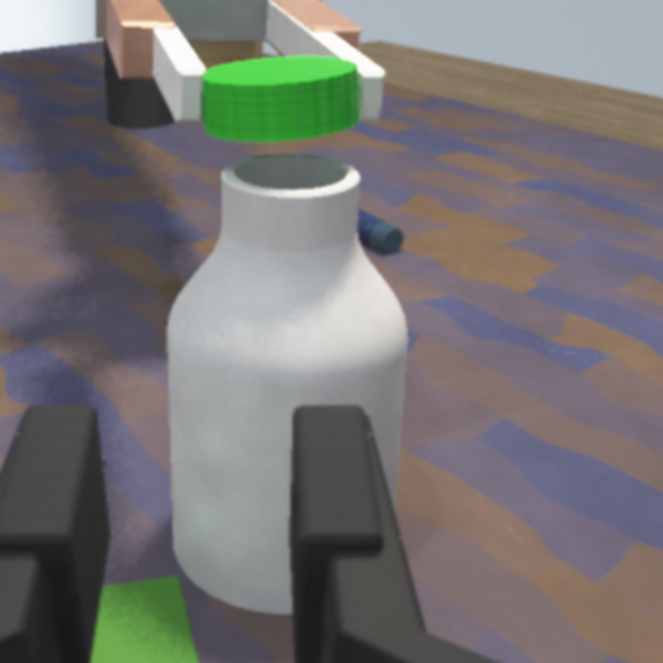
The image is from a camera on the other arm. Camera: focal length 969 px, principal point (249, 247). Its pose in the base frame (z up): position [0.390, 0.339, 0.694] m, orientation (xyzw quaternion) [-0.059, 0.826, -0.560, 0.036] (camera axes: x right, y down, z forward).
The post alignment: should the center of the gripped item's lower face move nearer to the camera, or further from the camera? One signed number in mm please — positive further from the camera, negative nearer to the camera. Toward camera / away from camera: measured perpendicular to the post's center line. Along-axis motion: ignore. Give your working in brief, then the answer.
Leading end at (281, 123), post at (290, 172)
Gap along the axis ≈ 11.4 mm
Pushed straight on, it lands at (281, 160)
Its miss has a component of 12.0 px further from the camera
Scale that way ≈ 0.99 px/mm
Offset = 12.0 / 0.99 = 12.1 mm
So: -12.1
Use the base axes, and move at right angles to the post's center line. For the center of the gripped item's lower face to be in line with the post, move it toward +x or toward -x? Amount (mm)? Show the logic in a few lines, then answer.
Move to the right ≈ 2.9 mm, along [-1.00, -0.10, 0.00]
Move further from the camera ≈ -12.1 mm, along [0.10, -1.00, 0.00]
x: 2.9 × -1.0 + -12.1 × 0.1 = -4.1 mm
So: -x, 4.1 mm
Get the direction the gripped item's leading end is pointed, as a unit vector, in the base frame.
[-0.08, 0.03, -1.00]
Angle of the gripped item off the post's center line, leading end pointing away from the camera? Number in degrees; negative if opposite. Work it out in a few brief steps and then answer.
If it were straight, the gripped item would be seen about 76° from end-on
It's seen about 78° from end-on
Its top leans 78 - 76 = 2° further from the camera, so its leading end points nearer to the camera
So: -2
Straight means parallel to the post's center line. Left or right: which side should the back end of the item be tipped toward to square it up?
Right
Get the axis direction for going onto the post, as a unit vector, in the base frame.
[0.00, 0.00, -1.00]
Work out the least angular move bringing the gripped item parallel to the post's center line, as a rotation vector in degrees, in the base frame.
[-2, -5, 0]
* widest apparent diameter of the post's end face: 132 px
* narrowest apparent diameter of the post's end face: 40 px
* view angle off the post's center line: 73 degrees
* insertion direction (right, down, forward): [-0.01, 0.93, 0.37]
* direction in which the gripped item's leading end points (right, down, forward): [0.07, 0.94, 0.33]
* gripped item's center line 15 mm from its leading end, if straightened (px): (282, 73)
